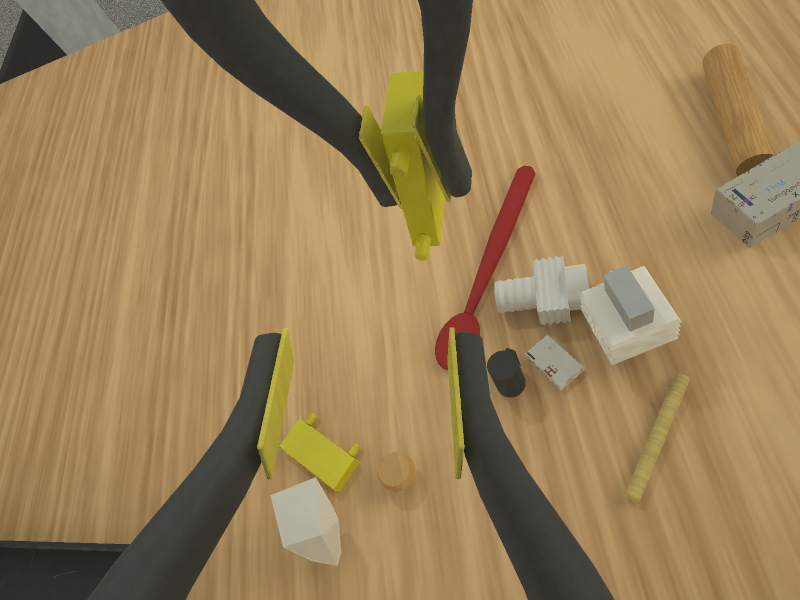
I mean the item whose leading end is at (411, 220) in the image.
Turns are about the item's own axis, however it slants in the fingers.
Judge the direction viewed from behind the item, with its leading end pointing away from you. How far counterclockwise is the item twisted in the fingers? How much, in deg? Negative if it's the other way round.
10
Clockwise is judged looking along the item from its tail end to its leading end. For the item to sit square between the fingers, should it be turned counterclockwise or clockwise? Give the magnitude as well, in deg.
clockwise, 10 degrees
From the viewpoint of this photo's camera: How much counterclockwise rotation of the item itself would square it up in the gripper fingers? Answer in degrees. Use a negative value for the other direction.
10
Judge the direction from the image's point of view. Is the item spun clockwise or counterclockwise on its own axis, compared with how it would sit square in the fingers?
clockwise
